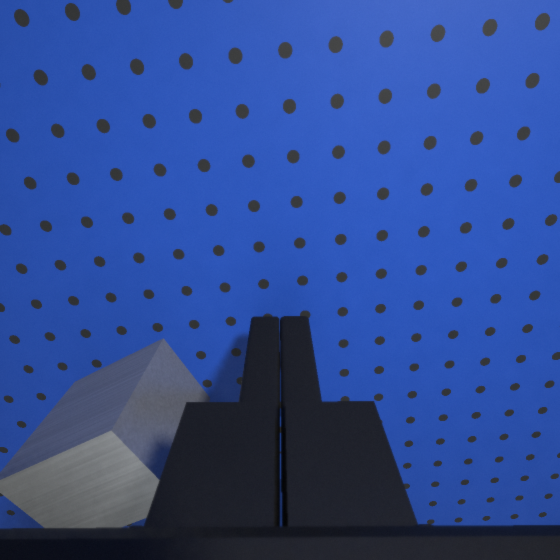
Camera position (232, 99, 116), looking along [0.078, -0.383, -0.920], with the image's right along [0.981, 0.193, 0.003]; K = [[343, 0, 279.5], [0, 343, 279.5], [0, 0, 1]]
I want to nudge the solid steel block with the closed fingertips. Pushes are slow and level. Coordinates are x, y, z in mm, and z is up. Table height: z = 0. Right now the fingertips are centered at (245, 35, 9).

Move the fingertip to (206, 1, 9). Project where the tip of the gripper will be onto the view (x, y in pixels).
(165, 388)

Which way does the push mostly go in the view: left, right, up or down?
left

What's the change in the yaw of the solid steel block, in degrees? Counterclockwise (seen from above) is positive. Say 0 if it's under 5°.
0
